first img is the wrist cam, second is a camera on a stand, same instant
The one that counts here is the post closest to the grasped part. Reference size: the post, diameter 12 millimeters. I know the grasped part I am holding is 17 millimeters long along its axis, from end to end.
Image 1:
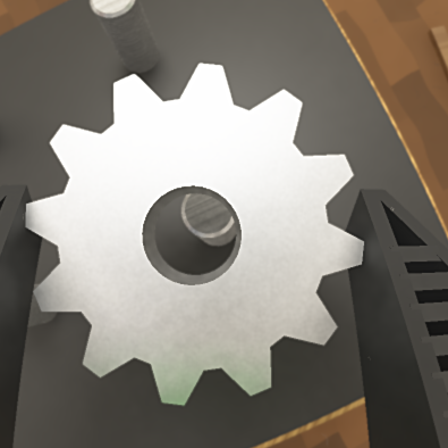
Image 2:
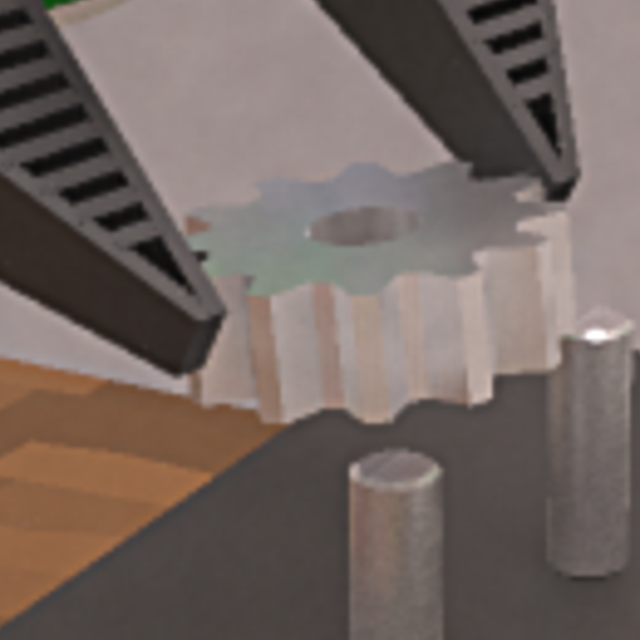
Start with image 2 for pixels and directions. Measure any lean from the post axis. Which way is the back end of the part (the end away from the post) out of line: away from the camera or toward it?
Away from the camera
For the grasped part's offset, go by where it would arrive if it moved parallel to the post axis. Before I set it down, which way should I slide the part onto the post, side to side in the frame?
Right
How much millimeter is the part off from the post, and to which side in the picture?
2.6 mm to the left
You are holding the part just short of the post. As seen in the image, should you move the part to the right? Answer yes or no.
Yes
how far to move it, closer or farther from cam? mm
closer, 5.9 mm
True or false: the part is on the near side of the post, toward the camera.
False
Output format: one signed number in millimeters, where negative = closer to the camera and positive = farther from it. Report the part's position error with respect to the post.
5.9
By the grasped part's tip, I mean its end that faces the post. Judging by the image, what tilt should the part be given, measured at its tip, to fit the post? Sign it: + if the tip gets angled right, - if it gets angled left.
-5.4°
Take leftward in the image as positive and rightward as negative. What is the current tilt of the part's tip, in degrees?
-5.4°
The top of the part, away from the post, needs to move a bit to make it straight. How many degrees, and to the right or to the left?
5.4° to the right
